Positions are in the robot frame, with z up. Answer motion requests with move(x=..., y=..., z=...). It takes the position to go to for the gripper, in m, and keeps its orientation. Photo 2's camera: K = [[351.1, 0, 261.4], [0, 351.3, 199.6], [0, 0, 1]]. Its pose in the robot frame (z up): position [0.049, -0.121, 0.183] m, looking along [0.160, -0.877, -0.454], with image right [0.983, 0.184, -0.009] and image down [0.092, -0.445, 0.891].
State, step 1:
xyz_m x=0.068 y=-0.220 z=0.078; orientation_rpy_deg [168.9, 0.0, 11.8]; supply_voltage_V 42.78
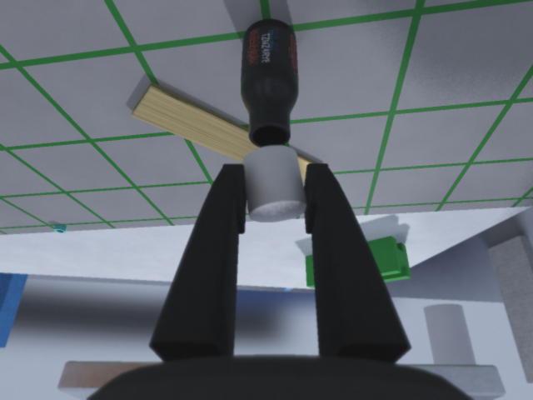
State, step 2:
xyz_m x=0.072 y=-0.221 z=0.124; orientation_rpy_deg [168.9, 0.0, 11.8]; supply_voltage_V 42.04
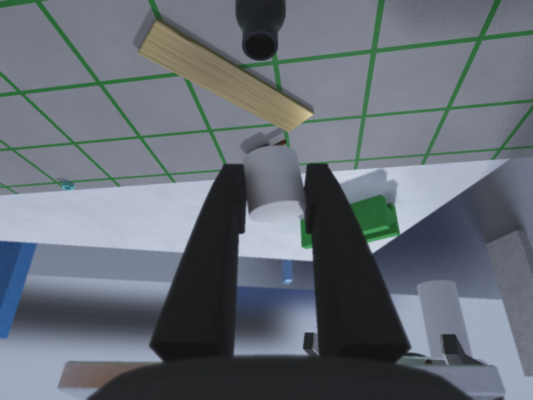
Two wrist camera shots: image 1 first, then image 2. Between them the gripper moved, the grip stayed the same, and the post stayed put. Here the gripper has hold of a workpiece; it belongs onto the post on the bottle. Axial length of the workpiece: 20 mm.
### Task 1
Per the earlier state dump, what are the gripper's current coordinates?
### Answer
x=0.072 y=-0.221 z=0.124
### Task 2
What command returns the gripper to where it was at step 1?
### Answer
move(x=0.068, y=-0.220, z=0.078)
